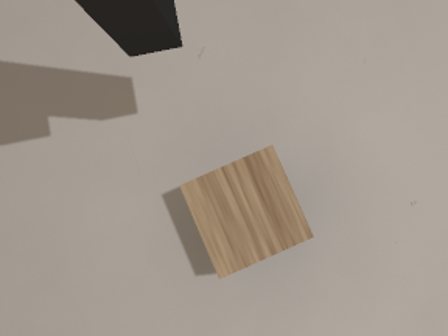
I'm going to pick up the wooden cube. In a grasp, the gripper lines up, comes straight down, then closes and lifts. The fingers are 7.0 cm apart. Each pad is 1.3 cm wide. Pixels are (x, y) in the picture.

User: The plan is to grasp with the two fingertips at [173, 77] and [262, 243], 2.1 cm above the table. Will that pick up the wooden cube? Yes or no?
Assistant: No
